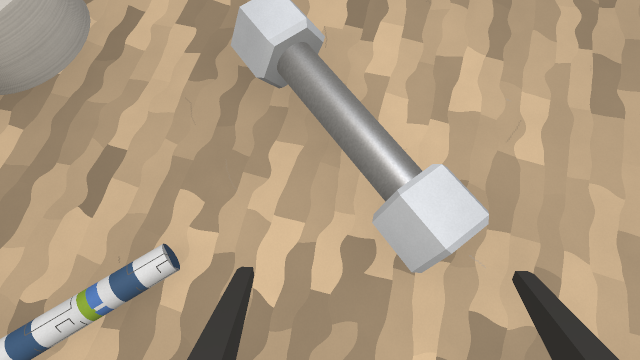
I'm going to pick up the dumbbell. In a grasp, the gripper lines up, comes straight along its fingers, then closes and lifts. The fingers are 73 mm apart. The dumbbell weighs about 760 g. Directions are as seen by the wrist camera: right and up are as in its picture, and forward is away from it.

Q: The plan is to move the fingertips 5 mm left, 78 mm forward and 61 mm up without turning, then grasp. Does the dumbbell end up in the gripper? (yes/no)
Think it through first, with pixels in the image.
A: Open fingertips: (272, 112) and (416, 112)
Their height above the table: 34 mm
Way in: clear.
The fingers overlap it by 2 mm from their tips.
They meet a corner or a slope.
That's too steep for friction to hold.
Answer: no
